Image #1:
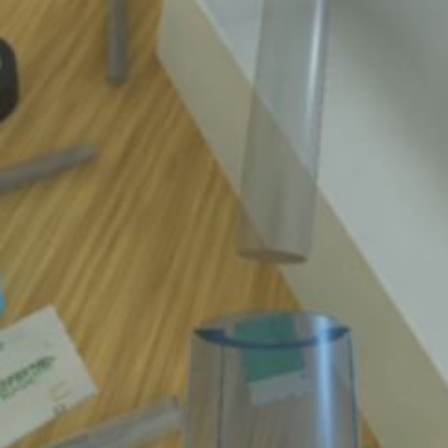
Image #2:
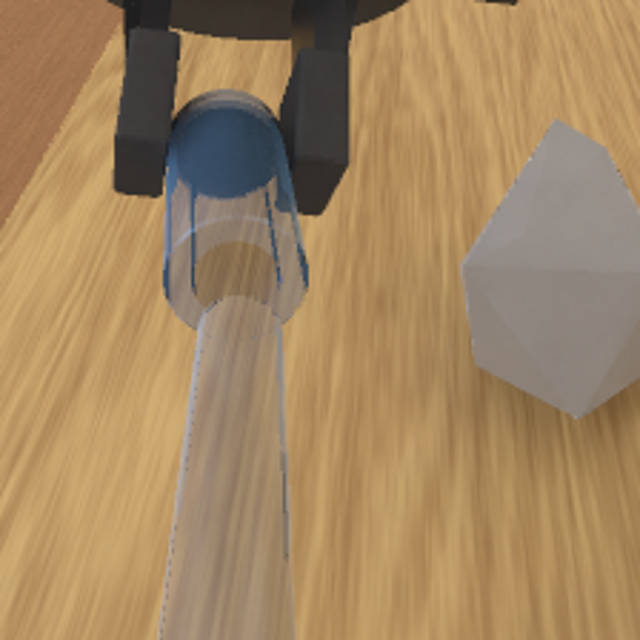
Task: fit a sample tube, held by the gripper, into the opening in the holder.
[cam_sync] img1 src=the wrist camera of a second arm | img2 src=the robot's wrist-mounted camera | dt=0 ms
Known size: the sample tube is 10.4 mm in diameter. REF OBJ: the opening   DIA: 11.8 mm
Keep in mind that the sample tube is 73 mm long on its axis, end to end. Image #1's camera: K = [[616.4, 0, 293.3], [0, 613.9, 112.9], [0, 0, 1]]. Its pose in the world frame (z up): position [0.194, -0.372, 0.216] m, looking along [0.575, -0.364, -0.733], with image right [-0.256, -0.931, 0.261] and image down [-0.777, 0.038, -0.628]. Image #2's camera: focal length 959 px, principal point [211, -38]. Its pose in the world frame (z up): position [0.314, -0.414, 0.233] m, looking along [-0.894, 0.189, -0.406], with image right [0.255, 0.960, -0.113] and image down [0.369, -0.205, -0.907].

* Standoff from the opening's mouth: 9.6 mm
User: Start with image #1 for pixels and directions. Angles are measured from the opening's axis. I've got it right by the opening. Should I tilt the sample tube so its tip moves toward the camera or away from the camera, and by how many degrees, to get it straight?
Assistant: Tip toward the camera, 10°
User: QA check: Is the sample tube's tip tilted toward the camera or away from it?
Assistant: The tip is tilted 10° away from the camera.
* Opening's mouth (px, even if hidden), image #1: [271, 331]
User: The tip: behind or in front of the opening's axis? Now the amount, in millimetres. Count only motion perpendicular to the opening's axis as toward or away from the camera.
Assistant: 0.3 mm behind
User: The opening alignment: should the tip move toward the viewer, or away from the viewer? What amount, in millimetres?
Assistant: 0.3 mm toward
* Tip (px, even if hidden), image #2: [240, 331]
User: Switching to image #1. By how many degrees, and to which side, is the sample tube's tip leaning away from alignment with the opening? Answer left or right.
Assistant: 6 degrees, left
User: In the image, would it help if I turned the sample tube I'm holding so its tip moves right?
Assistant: Yes
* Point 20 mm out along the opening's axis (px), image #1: [272, 184]
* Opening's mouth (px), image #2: [236, 280]
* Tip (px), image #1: [271, 257]
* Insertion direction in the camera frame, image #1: [0.02, 0.83, -0.56]
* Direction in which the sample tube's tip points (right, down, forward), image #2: [0.05, -0.12, 0.99]
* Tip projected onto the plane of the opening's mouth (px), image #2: [236, 282]
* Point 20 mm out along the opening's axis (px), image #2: [245, 391]
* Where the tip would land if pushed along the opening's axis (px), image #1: [271, 332]
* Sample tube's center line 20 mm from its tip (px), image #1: [285, 117]
